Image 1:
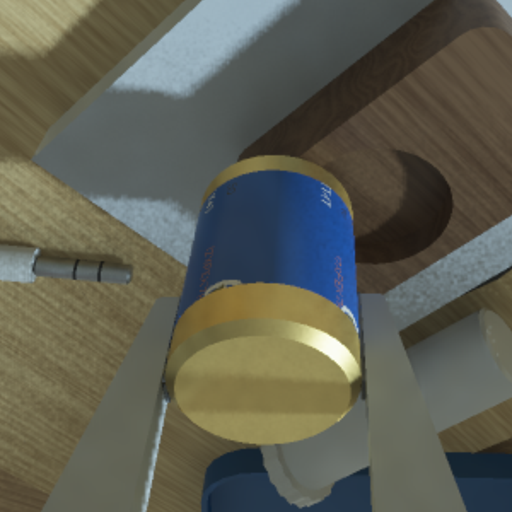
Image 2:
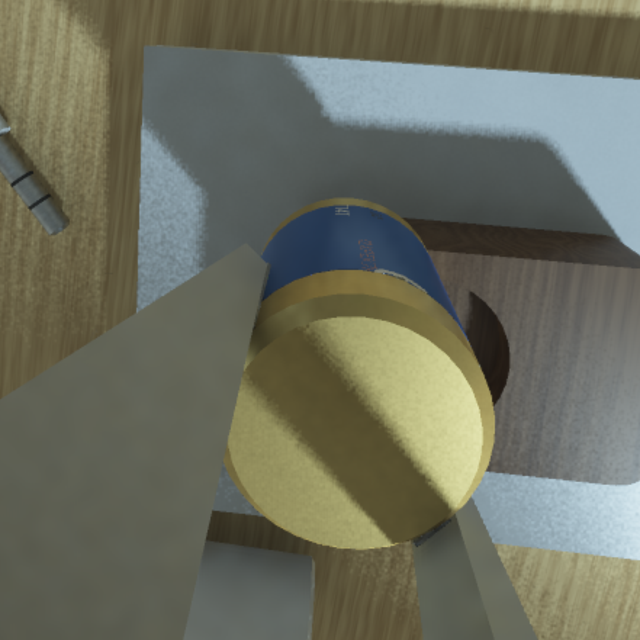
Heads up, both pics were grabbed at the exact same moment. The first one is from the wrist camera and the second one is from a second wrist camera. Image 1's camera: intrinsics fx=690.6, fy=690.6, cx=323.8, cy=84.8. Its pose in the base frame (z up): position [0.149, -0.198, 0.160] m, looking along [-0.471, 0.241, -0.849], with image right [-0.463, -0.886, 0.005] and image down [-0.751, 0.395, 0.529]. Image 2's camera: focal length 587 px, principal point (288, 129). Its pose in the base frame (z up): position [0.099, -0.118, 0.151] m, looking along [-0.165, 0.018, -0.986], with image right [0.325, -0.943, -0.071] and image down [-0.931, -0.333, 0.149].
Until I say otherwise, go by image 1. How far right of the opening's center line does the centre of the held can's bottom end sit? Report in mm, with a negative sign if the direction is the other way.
-23.5
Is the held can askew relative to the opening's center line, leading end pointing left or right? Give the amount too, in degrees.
0°
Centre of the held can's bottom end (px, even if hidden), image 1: (277, 209)
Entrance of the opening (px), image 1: (376, 209)
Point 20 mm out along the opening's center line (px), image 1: (382, 273)
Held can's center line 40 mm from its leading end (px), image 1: (266, 353)
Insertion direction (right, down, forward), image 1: [-0.01, -0.53, 0.85]
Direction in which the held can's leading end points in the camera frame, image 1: [-0.01, -0.53, 0.85]
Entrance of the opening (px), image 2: (419, 360)
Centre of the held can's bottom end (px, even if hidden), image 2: (344, 279)
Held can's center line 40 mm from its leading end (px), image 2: (350, 395)
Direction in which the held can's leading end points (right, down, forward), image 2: [0.07, -0.15, 0.99]
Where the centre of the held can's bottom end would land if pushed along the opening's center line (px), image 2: (344, 278)
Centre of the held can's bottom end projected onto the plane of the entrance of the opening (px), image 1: (277, 208)
